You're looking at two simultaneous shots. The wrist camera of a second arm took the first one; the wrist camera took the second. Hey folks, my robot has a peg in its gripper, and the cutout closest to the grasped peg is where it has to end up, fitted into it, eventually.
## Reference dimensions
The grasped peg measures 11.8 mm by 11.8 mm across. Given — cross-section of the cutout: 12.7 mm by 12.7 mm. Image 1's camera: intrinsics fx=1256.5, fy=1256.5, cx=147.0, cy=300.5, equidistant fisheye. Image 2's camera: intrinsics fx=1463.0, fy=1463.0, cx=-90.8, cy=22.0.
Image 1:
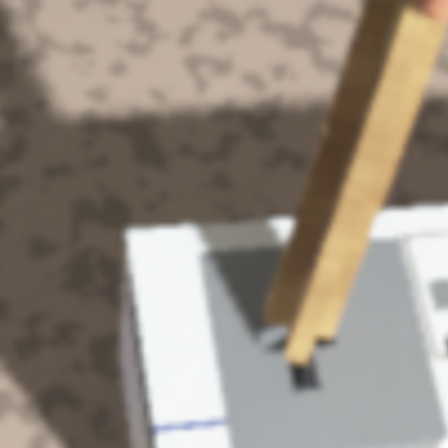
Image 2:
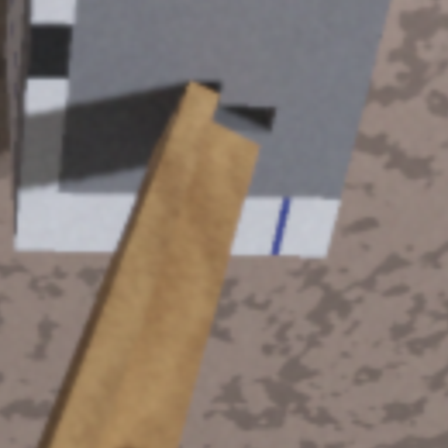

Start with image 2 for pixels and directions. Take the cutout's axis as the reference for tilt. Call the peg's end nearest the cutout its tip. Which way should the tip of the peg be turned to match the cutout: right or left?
Left
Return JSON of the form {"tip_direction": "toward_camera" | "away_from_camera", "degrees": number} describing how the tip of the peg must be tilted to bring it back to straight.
{"tip_direction": "toward_camera", "degrees": 15.9}
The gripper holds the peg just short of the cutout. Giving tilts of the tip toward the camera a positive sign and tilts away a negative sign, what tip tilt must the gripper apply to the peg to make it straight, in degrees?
+15.9°
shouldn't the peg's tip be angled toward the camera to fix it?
yes
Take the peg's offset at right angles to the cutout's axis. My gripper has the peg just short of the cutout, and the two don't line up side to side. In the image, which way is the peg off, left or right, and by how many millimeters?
Left, 2.2 mm
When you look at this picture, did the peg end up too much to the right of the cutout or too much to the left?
left
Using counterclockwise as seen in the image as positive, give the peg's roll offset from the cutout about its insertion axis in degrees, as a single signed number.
-17.3
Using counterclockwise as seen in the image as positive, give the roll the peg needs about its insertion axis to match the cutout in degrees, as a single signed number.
17.3
